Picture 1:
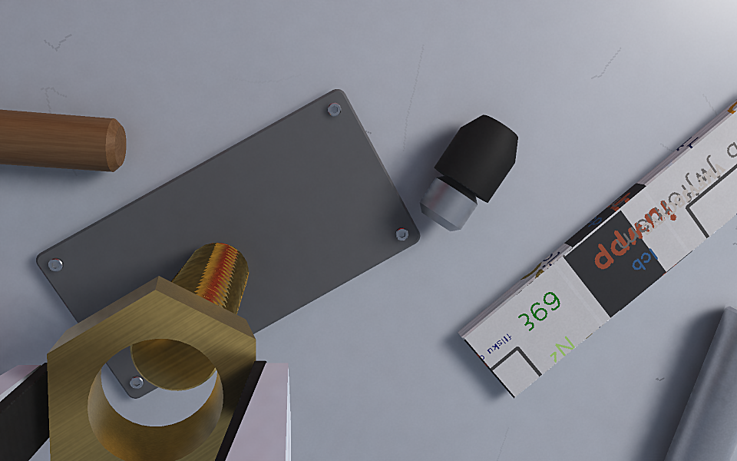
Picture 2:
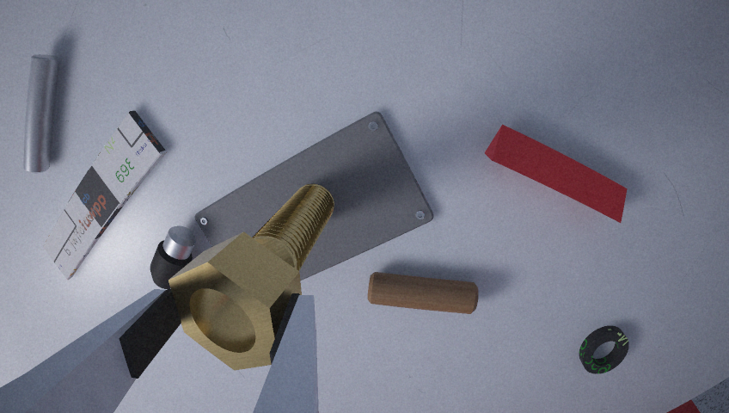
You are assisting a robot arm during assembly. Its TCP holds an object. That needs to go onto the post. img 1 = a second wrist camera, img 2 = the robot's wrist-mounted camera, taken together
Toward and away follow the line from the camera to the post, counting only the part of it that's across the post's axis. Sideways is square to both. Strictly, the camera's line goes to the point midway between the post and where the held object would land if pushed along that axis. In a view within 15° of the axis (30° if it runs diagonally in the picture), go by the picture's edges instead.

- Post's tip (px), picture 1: (176, 349)
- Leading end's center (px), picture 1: (160, 372)
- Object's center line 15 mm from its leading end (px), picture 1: (157, 398)
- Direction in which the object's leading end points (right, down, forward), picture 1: [-0.29, -0.06, 0.95]
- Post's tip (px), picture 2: (267, 265)
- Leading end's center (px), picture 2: (253, 287)
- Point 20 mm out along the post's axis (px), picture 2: (244, 295)
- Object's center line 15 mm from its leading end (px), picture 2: (225, 317)
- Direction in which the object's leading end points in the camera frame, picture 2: [0.30, -0.39, 0.87]
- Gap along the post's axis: 14 mm
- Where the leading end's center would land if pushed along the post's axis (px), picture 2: (268, 267)
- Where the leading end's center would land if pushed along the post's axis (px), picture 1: (175, 345)

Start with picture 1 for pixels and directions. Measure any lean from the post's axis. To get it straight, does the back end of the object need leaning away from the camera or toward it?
Away from the camera

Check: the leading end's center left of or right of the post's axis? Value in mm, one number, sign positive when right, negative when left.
-1

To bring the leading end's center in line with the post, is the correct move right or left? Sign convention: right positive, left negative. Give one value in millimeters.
1

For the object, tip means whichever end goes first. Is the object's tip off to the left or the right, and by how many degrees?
The left, 6.4°

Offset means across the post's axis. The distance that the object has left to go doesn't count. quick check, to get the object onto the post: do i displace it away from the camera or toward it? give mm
away from the camera, 1 mm
